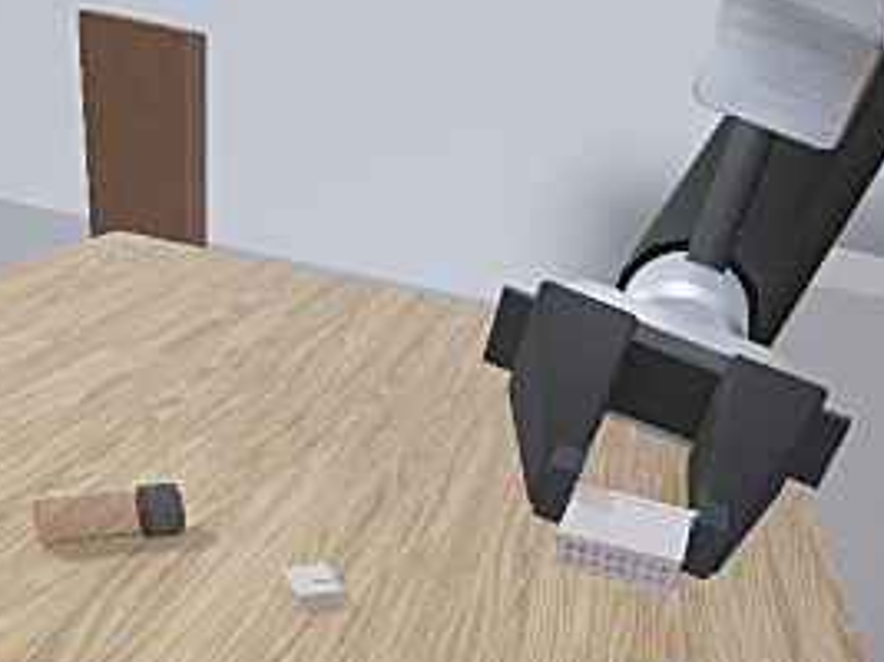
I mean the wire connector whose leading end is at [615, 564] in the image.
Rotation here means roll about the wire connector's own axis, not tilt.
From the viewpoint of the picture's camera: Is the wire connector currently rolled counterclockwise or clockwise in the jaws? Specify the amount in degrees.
counterclockwise, 8 deg
